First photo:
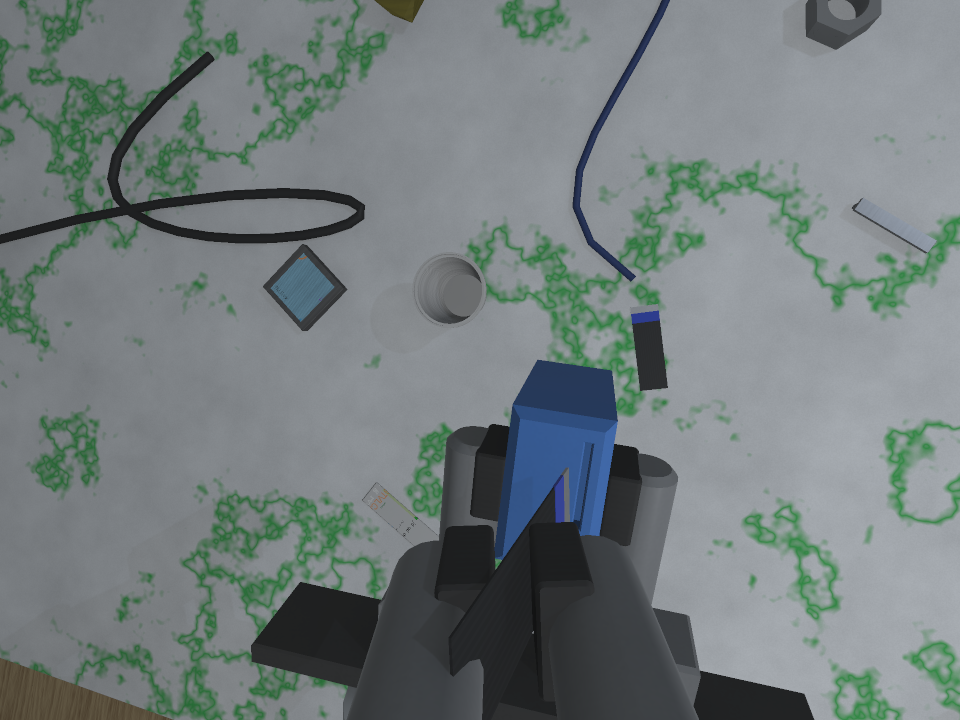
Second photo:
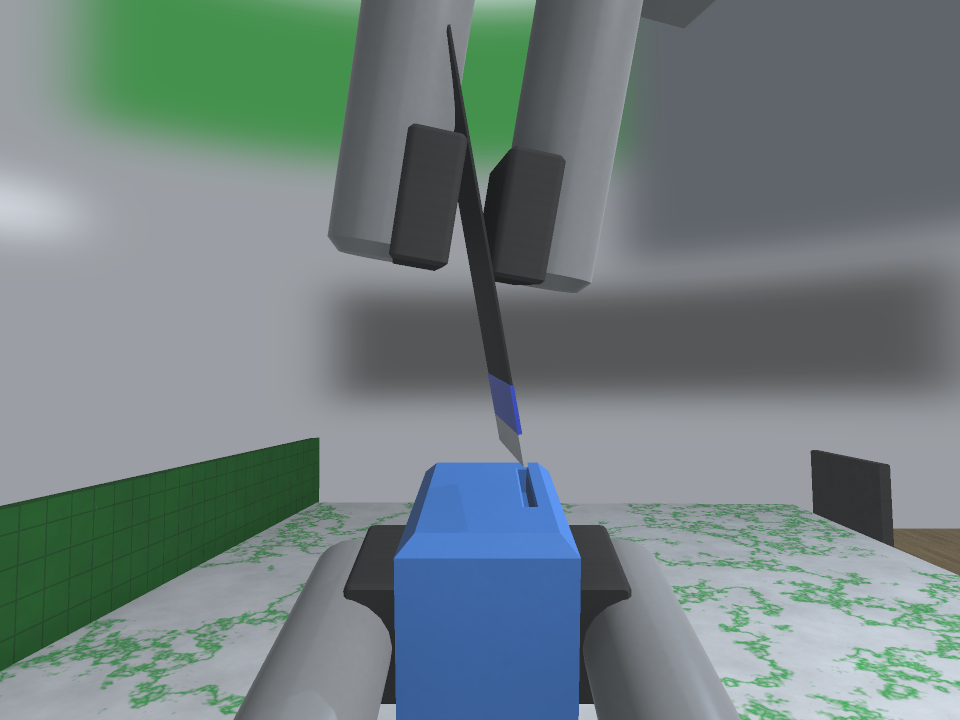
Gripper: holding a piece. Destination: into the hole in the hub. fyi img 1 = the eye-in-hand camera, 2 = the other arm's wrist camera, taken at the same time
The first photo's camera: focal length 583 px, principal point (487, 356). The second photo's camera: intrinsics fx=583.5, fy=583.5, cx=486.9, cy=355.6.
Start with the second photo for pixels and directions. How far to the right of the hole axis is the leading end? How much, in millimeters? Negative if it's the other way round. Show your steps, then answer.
Leading end at (512, 451), hole at (525, 484)
Gap along the axis ≈ 5.4 mm
Pushed straight in, it lands at (512, 490)
Its miss has a component of 13.4 px left
Scale that way ≈ 7.31 px/mm
Offset = 13.4 / 7.31 = 1.8 mm
=> -1.8
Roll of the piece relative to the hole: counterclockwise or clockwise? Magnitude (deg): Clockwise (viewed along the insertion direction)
9° counterclockwise
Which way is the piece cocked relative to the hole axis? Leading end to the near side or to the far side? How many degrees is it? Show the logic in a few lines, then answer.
If it were straight, the piece would be seen about 76° from end-on
It's seen about 75° from end-on
Its rear end leans 76 - 75 = 1° to the near side, so its leading end points to the far side
=> 1° to the far side
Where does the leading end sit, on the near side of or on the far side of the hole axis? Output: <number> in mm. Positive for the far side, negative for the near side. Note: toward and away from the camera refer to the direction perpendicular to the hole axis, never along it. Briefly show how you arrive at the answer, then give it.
The second photo: leading end at (512, 451), hole at (525, 484)
The first photo: leading end at (568, 511), hole at (582, 487)
Let g be the gap along the axis, d the offset away from the second photo's camera, and s the offset to the right in the second photo
s ≈ -1.8 mm
In the second photo it looks 4.3 mm out along the axis: 0.95 g + 0.3 d = 4.3
In the first photo it looks 4.5 mm out along the axis: 0.39 g - 0.91 d + 0.12 s = 4.5
Solving: g = 5.4 mm, d = -2.9 mm
=> -2.9
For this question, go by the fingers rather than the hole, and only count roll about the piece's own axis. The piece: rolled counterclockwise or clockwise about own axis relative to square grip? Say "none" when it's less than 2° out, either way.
none
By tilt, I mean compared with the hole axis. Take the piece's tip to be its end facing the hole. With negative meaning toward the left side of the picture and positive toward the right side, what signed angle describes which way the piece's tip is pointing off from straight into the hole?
+10°
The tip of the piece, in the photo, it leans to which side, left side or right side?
right
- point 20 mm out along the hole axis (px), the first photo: (578, 537)
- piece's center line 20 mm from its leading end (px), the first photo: (538, 563)
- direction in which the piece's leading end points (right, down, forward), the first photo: [0.35, -0.15, 0.92]
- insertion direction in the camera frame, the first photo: [0.18, -0.18, 0.97]
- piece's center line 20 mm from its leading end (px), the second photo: (486, 303)
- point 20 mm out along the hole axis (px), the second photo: (526, 341)
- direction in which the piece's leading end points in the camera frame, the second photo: [0.17, 0.98, 0.09]
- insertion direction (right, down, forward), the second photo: [0.00, 1.00, 0.09]
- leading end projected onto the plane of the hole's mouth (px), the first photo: (569, 498)
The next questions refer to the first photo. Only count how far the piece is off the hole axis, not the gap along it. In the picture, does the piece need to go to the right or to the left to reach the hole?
It needs to go to the right.
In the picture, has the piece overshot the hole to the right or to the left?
It has overshot to the left.
